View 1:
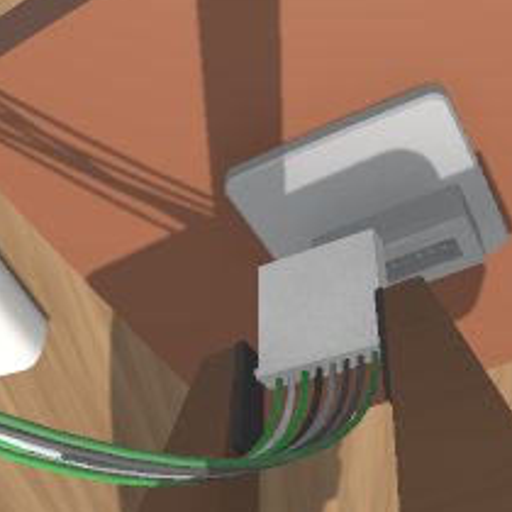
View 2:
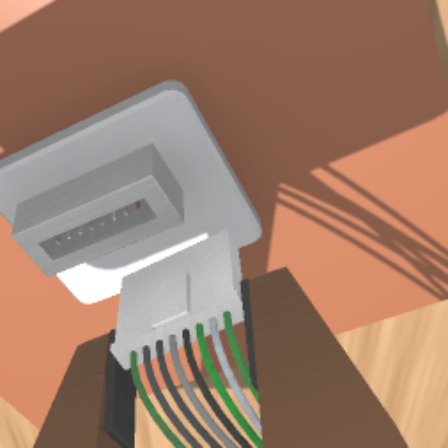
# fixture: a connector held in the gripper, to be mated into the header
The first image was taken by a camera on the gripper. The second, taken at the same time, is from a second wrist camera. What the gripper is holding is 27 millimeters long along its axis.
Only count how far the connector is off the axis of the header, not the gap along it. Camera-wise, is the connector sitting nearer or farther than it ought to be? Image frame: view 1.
nearer

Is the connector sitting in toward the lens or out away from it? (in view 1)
in

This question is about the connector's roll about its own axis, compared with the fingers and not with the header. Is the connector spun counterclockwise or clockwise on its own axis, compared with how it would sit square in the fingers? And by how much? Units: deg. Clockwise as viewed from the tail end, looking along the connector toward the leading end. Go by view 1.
counterclockwise, 0.4 degrees

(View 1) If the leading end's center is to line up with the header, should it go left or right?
right

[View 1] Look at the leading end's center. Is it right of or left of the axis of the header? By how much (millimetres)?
left, 17.5 mm

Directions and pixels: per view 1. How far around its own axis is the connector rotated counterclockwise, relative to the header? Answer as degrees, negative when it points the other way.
1.2

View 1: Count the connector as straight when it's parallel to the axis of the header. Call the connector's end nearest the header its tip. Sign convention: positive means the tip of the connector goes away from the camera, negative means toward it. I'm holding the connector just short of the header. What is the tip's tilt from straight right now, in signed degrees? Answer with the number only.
-11.8
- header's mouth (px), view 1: (401, 267)
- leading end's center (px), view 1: (319, 253)
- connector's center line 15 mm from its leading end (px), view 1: (322, 313)
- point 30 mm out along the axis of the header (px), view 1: (416, 371)
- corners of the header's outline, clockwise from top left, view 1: (339, 279), (454, 236), (463, 255), (351, 296)
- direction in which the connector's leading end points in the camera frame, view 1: [-0.02, -0.85, 0.52]
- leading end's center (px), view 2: (179, 262)
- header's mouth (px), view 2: (96, 230)
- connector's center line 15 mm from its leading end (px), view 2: (179, 299)
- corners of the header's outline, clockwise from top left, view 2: (37, 243), (144, 198), (157, 217), (53, 260)
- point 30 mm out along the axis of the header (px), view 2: (88, 331)
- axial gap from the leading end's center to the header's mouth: 3.1 mm
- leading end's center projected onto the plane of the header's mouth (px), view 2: (178, 252)
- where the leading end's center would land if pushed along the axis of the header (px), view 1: (319, 244)

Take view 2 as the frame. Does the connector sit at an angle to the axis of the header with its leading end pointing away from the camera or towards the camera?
away
